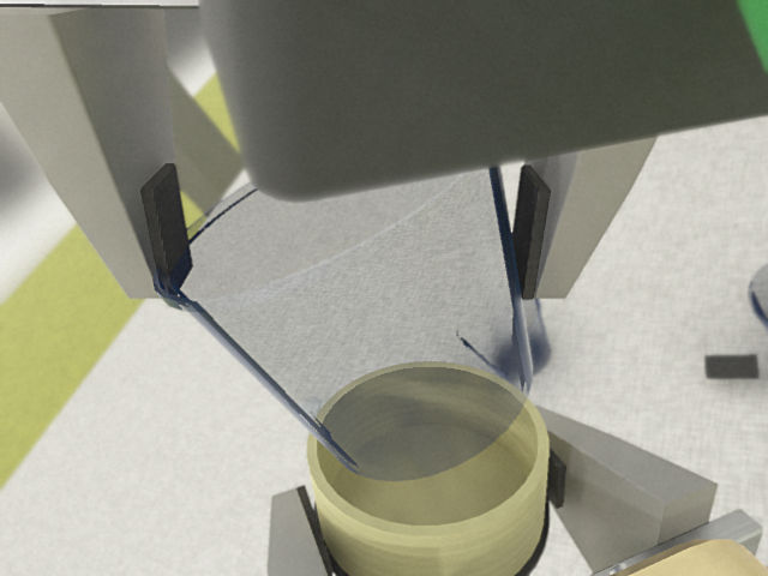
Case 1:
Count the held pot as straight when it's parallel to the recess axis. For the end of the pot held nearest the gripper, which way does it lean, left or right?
left
